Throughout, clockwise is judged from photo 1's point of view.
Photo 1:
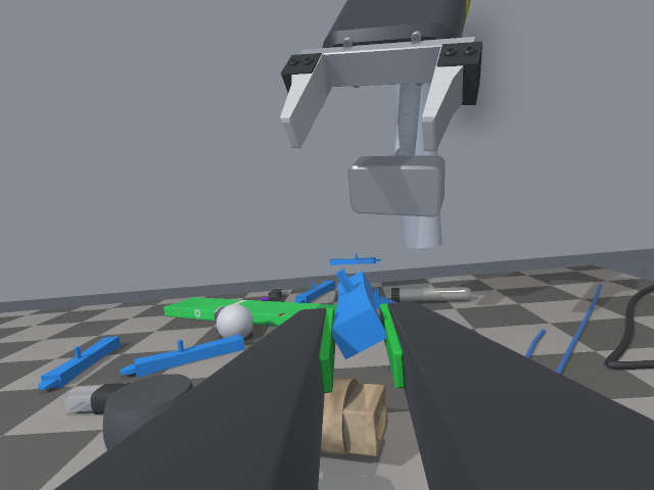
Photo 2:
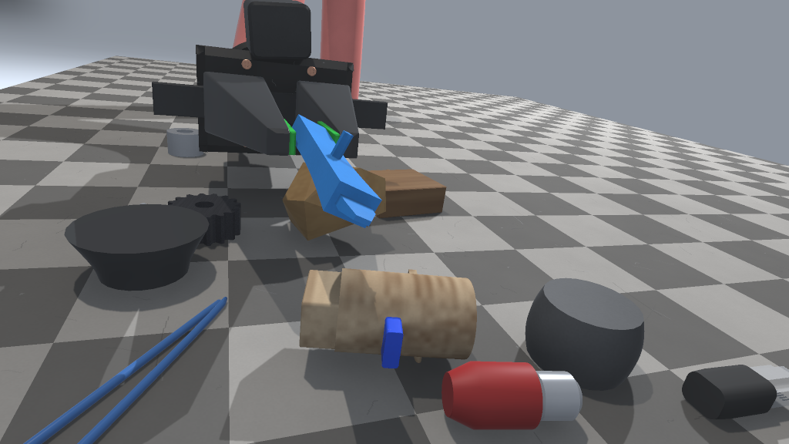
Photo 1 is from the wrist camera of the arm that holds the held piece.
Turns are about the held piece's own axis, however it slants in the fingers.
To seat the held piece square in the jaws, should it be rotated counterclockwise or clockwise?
clockwise
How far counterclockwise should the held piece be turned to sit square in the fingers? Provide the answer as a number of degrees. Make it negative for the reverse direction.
-24
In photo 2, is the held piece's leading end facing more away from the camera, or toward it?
toward
